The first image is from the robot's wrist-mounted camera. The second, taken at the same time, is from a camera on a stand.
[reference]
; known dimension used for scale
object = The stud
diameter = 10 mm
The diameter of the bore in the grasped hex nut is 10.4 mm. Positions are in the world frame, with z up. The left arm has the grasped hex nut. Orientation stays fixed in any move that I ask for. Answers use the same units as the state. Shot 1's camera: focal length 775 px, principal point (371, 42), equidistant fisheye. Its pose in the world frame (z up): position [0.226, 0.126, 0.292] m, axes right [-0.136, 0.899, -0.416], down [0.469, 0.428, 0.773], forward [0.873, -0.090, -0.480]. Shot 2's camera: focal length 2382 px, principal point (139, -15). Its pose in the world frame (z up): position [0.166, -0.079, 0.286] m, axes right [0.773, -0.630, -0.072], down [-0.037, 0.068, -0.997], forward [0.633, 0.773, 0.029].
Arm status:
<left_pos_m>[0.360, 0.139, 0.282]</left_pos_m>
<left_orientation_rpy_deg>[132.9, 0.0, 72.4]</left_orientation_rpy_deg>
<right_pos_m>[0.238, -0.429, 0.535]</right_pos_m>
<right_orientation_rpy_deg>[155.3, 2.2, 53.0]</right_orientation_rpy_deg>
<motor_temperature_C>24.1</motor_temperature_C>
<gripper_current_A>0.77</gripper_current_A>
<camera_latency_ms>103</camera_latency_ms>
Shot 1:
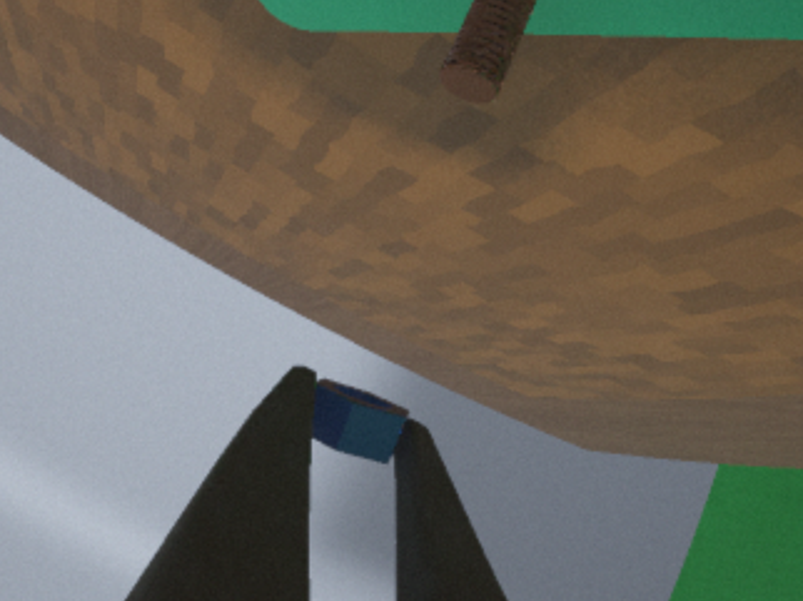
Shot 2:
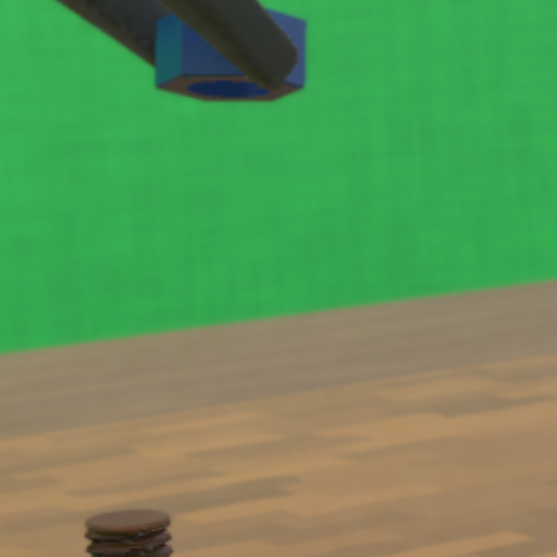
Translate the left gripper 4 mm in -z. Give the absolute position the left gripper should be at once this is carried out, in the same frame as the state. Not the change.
[0.360, 0.139, 0.278]
